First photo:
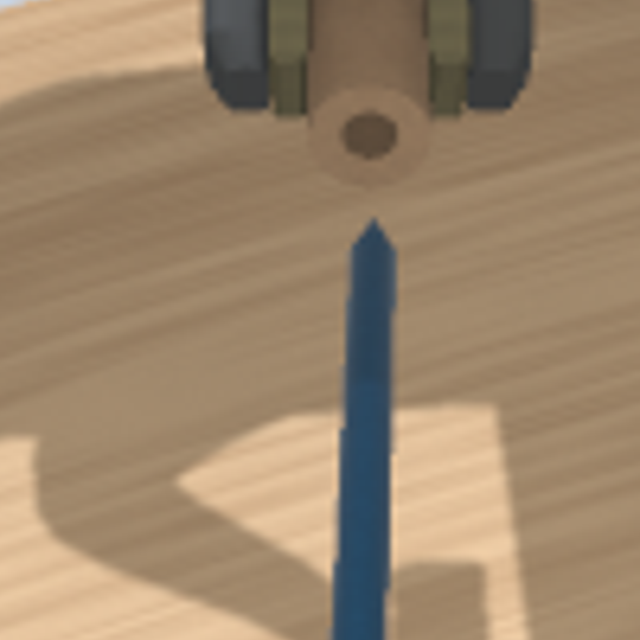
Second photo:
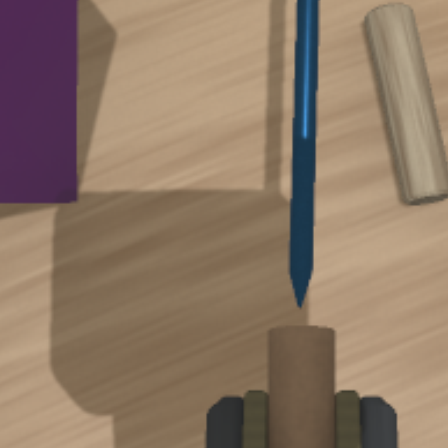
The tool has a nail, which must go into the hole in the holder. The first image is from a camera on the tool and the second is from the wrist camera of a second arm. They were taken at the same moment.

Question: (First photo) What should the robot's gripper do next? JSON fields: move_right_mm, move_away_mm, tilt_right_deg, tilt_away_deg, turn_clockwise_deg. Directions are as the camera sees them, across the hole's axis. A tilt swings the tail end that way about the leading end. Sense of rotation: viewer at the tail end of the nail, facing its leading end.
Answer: {"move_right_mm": -0.1, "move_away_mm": -3.5, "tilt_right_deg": 1, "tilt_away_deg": 6, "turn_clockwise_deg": 0}

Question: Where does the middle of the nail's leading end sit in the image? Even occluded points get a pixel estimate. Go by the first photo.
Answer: (373, 221)

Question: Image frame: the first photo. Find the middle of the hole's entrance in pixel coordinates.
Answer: (369, 137)

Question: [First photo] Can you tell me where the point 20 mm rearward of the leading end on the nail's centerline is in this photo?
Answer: (366, 426)

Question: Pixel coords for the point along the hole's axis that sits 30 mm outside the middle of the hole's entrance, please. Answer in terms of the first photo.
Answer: (375, 499)

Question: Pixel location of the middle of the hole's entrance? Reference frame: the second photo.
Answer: (301, 330)

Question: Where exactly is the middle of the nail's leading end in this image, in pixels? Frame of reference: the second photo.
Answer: (299, 307)

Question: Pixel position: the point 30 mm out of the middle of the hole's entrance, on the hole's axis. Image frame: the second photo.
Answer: (301, 52)

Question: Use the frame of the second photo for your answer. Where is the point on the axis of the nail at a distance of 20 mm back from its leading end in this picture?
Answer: (304, 119)

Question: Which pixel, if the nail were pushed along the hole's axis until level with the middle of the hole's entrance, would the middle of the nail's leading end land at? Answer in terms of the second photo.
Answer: (299, 336)

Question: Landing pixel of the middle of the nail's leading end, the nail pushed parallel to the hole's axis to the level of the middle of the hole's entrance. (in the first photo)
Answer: (373, 190)
